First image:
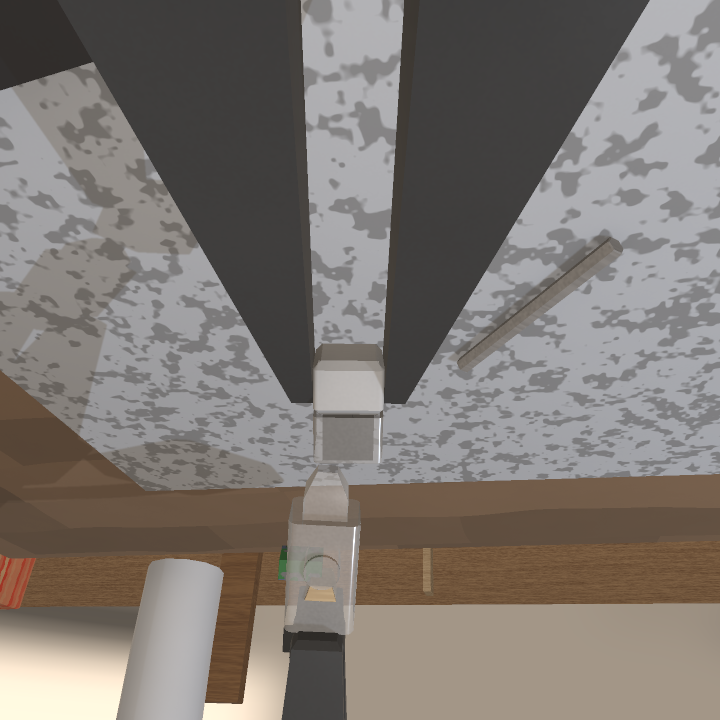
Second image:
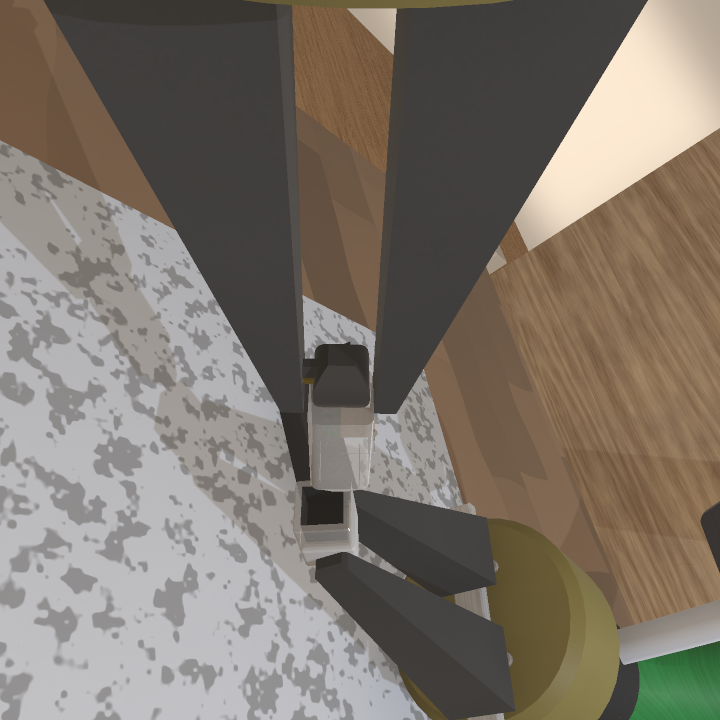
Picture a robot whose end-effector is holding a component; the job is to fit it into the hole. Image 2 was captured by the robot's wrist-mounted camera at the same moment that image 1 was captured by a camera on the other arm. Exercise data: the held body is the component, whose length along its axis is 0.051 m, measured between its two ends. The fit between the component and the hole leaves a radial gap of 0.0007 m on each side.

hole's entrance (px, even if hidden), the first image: [347, 449]
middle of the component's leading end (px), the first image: [327, 468]
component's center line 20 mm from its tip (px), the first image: [323, 548]
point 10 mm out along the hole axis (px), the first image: [347, 486]
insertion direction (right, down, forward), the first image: [0.02, -0.95, -0.32]
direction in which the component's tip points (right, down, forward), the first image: [0.06, -0.98, -0.21]
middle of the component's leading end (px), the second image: [339, 483]
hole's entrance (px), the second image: [322, 504]
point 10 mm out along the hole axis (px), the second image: [317, 486]
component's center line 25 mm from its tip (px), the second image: [340, 428]
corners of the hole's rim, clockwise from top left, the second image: [302, 486], [343, 484], [343, 523], [300, 525]
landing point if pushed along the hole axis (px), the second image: [340, 488]
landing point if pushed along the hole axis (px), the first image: [327, 458]
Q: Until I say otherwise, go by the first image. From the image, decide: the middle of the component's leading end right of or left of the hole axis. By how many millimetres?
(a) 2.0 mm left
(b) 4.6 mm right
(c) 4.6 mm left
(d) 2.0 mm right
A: c
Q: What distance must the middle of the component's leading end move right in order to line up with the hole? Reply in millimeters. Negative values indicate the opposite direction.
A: +4.6
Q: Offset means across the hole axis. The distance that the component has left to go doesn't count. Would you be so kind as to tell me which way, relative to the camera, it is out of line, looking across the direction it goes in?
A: Toward the camera
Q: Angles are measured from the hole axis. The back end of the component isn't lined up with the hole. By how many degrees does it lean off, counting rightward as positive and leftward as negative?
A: -3°
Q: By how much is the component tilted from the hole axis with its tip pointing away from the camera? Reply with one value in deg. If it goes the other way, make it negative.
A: +7
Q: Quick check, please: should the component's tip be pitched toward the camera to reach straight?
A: Yes
